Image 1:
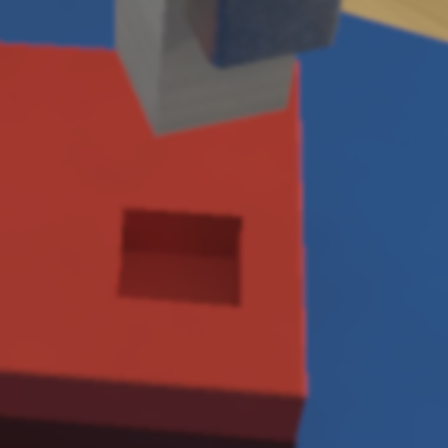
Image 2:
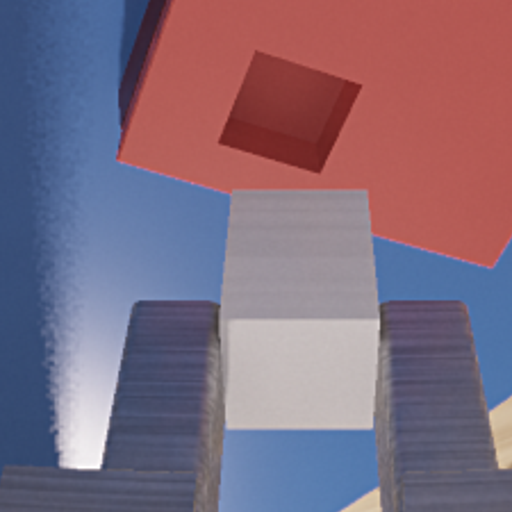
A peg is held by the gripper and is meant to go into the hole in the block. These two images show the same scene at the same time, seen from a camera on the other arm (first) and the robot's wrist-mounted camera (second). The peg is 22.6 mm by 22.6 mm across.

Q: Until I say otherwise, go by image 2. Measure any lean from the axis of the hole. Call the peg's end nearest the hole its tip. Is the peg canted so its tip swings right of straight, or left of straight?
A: Right
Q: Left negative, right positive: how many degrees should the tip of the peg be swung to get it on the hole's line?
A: -3°
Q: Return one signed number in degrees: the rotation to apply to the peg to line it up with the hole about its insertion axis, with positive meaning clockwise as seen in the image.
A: 21
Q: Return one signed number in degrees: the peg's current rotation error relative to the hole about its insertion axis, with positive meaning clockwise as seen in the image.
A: -21
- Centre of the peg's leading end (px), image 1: (198, 76)
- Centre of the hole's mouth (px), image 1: (179, 255)
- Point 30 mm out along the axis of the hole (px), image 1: (191, 139)
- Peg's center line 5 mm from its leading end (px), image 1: (200, 53)
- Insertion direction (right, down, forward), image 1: [0.02, 0.65, 0.76]
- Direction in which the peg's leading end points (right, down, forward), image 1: [0.03, 0.61, 0.79]
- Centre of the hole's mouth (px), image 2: (289, 114)
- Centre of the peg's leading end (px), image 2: (299, 244)
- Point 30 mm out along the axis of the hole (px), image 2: (295, 197)
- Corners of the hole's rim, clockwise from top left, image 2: (255, 50), (362, 84), (320, 174), (217, 143)
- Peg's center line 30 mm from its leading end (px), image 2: (299, 364)
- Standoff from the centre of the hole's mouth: 44.3 mm
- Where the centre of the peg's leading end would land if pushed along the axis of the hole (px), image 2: (288, 114)
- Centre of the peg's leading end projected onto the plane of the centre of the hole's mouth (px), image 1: (179, 255)
